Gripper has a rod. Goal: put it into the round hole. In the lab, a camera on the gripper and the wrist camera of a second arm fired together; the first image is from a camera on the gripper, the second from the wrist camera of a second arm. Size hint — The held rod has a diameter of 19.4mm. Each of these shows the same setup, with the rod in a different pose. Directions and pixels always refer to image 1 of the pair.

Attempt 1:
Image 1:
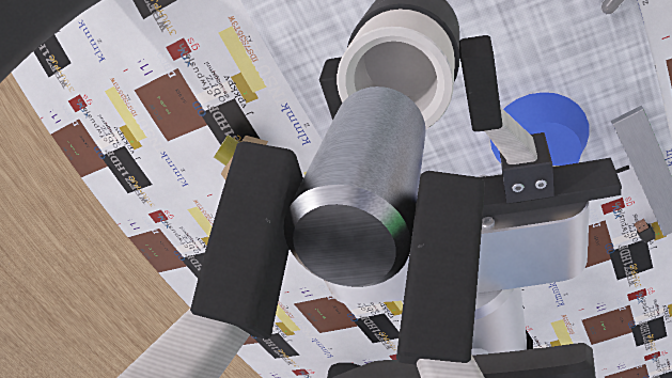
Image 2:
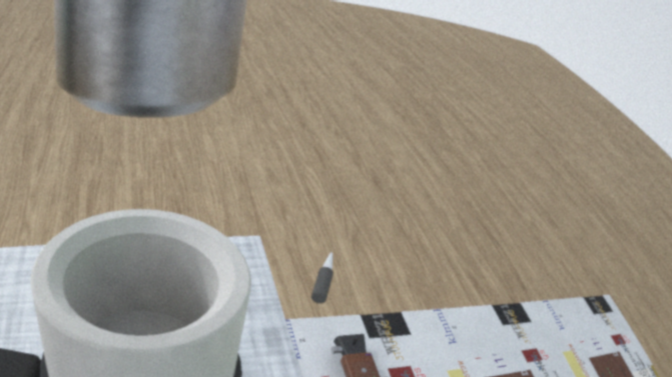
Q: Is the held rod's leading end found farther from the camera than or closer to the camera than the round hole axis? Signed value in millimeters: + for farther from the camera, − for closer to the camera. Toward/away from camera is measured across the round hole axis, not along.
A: 0.0
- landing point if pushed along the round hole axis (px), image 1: x=394, y=84

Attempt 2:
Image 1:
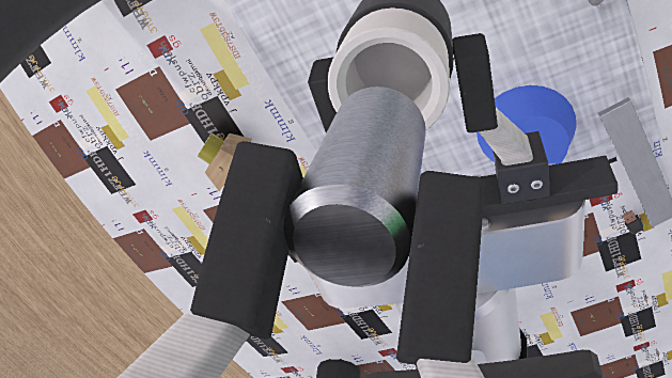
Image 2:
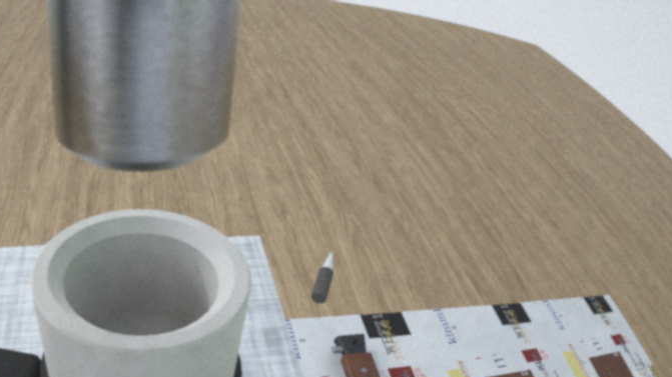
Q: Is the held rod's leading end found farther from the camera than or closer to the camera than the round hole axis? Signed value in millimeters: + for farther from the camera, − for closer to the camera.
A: 0.9
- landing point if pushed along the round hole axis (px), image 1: x=388, y=91
